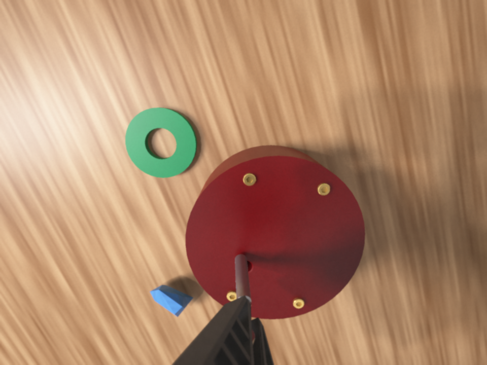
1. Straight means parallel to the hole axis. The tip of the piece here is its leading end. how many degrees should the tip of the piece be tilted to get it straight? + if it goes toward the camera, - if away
-4°
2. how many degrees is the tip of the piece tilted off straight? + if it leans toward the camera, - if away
+4°
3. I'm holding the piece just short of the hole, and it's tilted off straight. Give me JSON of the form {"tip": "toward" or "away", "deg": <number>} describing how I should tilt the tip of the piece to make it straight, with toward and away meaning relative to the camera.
{"tip": "away", "deg": 4}
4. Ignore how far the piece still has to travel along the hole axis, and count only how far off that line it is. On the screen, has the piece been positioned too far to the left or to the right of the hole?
It has been positioned too far to the left.
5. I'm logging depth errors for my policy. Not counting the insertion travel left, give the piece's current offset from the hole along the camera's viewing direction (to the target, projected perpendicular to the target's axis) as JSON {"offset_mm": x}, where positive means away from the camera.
{"offset_mm": -5}
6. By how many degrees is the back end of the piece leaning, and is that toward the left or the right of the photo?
3°, toward the right.
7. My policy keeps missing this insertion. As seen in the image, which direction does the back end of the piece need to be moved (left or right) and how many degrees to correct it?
Left, 3 degrees
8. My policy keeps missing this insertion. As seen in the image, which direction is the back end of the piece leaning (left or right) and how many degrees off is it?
Right, 3 degrees
